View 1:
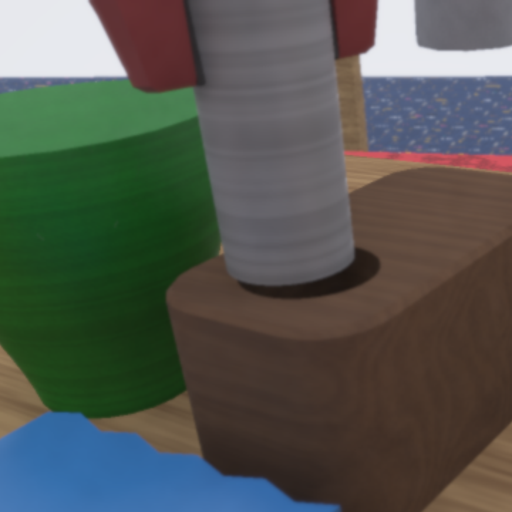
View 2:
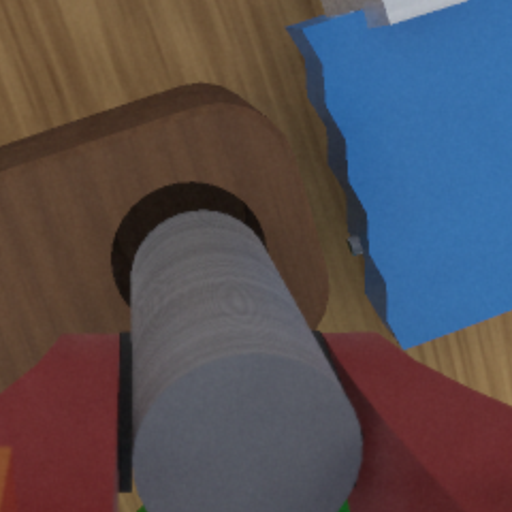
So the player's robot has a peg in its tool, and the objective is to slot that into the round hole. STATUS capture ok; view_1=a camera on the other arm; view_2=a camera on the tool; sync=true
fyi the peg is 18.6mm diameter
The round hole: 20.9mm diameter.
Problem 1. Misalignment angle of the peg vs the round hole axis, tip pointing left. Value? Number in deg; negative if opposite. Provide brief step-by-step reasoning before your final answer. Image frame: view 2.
Tip at (201, 279)
50 mm back along its center line: (248, 460)
If it were straight, that would be at (248, 460)
The difference has a component of 0.0 px right
At about 12.54 px/mm, that's 0.0 / 12.54 = 0.0 mm
Its back end leans asin(0.0 / 50) = 0° that way
So: 0

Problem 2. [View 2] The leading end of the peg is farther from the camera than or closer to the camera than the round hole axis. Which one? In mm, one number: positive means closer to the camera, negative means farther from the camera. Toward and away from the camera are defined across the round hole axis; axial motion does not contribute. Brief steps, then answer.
View 2: tip at (201, 279), round hole at (189, 259)
View 1: tip at (290, 259), round hole at (309, 269)
Let g be the gap along the axis, d the offset away from view 2's camera, and s the offset to the right in view 2
s ≈ 0.8 mm
In view 2 it looks 2.9 mm out along the axis: 0.28 g + 0.96 d - 0.01 s = 2.9
In view 1 it looks 1.7 mm out along the axis: 0.93 g + 0.26 d - 0.25 s = 1.7
Solving: g = 1.3 mm, d = 2.6 mm
So: -2.6

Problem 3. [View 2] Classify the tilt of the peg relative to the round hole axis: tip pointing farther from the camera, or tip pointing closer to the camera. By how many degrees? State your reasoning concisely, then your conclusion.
If it were straight, the peg would be seen about 17° from end-on
It's seen about 17° from end-on
Its back end leans 17 - 17 = 0°
So: 0°

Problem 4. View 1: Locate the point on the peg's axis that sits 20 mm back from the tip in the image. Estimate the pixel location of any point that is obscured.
(270, 117)

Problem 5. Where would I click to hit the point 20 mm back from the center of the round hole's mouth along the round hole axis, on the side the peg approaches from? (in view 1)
(290, 128)

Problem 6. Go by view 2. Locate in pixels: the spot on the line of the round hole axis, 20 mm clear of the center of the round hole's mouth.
(201, 307)

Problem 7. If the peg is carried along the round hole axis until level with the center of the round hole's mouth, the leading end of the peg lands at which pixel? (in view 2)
(200, 276)

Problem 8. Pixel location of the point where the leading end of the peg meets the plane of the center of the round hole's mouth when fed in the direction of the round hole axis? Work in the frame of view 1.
(292, 268)
